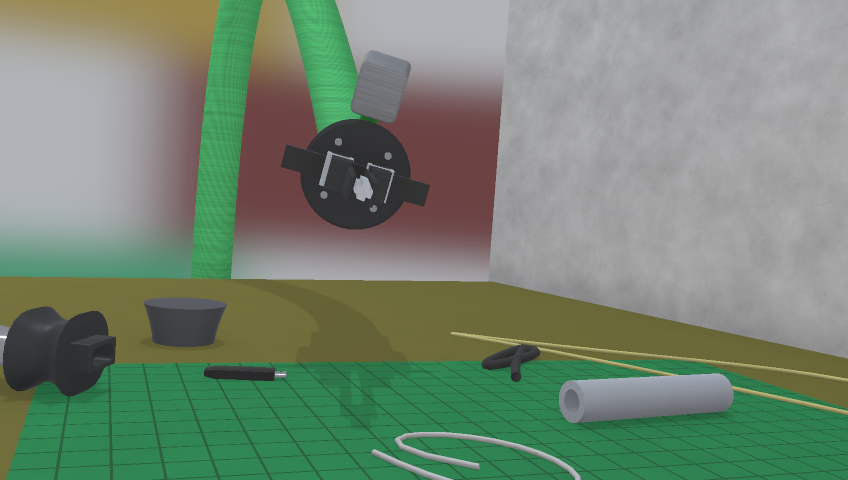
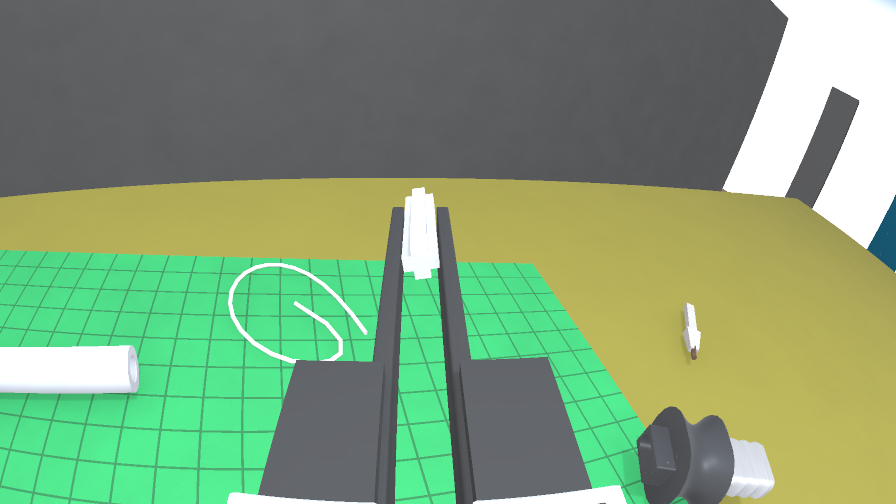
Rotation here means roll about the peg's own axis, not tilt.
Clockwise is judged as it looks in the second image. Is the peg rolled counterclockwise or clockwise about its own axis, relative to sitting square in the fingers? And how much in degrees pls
8° counterclockwise
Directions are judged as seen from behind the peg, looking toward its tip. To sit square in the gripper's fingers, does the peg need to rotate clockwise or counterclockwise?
Clockwise
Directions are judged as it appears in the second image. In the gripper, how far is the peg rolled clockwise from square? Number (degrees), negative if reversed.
-8
